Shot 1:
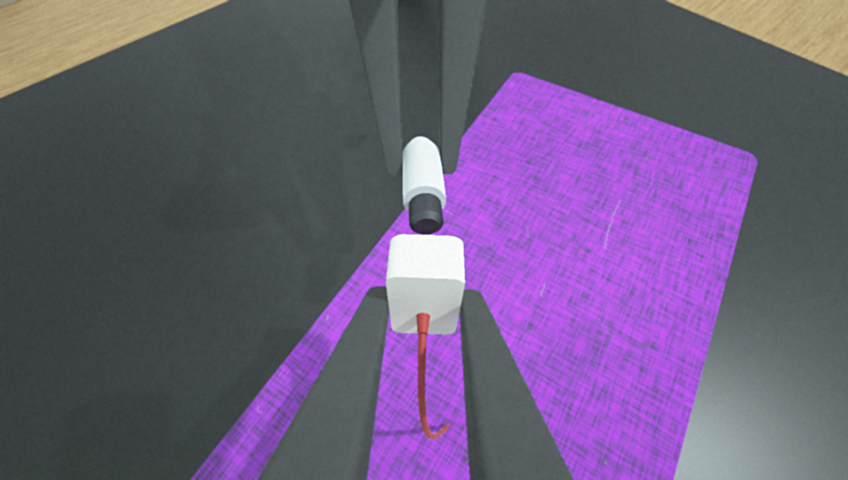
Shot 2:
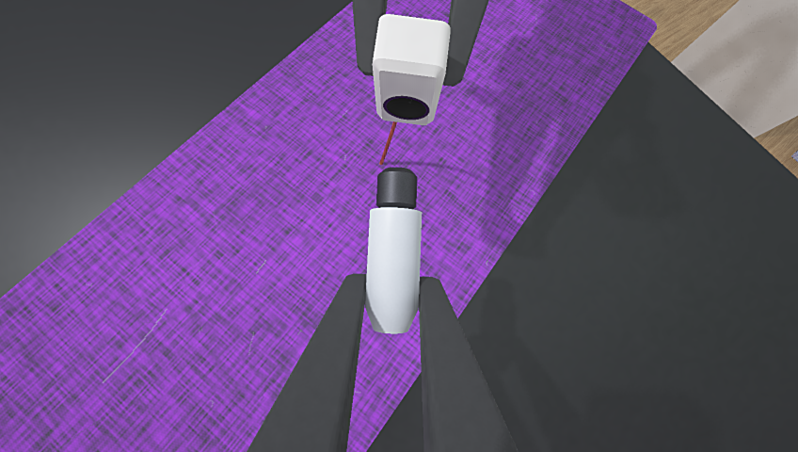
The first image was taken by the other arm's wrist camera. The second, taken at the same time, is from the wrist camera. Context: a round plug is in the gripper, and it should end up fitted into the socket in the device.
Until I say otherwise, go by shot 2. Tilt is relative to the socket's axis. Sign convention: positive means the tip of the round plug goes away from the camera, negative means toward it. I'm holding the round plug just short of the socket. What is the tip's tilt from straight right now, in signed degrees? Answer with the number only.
-3

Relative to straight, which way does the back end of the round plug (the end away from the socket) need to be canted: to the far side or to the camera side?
Camera side

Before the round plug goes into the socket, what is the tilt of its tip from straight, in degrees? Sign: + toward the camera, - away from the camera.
+3°

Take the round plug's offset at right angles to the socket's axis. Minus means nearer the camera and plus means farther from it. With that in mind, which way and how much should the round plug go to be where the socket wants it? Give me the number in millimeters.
-1.7 mm

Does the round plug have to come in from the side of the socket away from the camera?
Yes

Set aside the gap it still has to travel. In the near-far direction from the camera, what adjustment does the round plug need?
Move it nearer the camera.

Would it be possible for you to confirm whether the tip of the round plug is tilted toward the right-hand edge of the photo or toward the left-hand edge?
It is tilted toward the left-hand edge.

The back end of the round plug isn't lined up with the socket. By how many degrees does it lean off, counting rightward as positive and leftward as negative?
+5°

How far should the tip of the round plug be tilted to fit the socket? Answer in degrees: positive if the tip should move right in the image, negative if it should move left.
+5°
